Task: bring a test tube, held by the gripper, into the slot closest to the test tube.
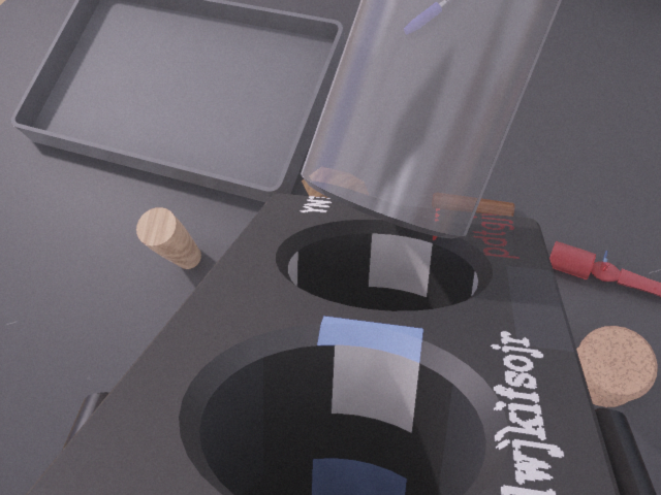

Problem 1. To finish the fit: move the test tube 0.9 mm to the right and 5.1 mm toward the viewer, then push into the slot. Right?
No. Tilt the test tube's back end 16° to the left and 13° toward the viewer, pivoting on its leading end. Then make that move, and push it straight in.
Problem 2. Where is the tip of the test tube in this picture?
(381, 208)
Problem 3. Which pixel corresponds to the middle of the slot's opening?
(383, 258)
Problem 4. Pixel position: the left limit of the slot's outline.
(289, 251)
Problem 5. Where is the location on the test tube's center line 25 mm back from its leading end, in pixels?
(437, 58)
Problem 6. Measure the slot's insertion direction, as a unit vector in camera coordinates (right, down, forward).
[-0.04, 0.92, 0.40]
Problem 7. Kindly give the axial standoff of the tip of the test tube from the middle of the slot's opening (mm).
6.6 mm
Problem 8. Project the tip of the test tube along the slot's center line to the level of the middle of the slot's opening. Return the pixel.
(378, 245)
